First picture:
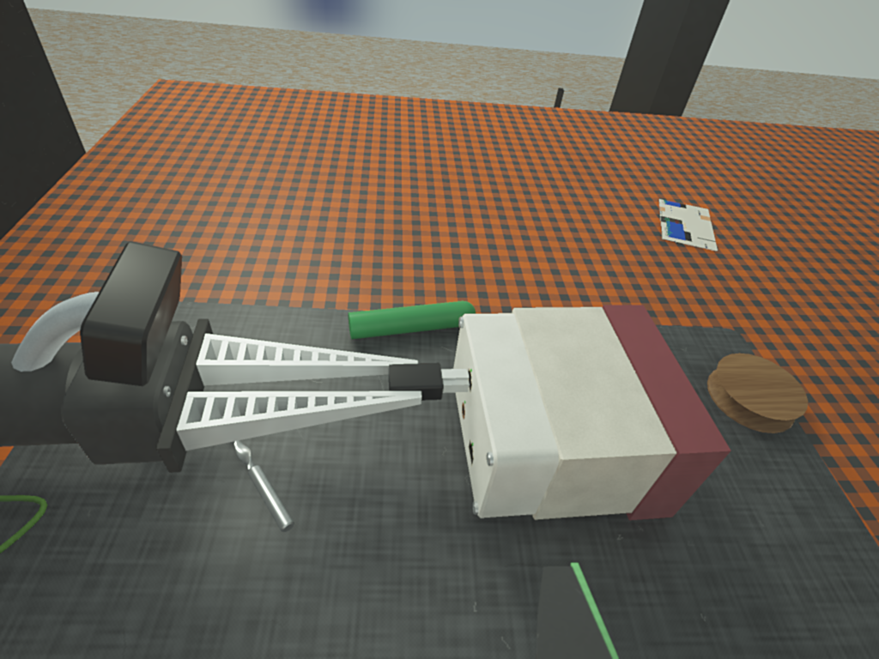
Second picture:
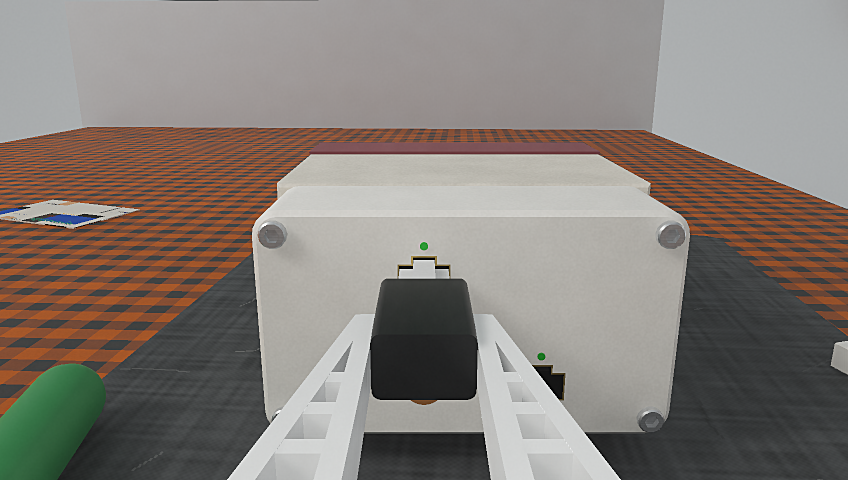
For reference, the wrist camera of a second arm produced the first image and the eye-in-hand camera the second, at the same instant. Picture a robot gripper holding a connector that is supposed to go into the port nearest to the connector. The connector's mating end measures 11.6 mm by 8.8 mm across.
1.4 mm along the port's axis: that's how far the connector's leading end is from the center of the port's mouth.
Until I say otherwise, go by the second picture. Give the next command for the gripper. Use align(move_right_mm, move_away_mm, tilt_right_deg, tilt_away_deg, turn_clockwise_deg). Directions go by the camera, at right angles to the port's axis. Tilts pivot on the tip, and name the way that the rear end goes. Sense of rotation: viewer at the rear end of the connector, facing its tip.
align(0.0, 0.0, 0, 0, 0)
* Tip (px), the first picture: (467, 380)
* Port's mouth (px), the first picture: (469, 380)
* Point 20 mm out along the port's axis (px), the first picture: (434, 381)
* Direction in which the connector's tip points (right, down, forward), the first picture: [0.99, -0.02, 0.15]
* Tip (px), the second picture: (424, 281)
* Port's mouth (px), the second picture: (424, 279)
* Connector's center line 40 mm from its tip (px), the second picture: (424, 356)
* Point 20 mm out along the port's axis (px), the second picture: (423, 311)
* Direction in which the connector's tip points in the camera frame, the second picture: [0.00, -0.27, 0.96]
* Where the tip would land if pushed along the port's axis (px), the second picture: (424, 279)
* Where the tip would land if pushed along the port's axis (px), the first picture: (469, 380)
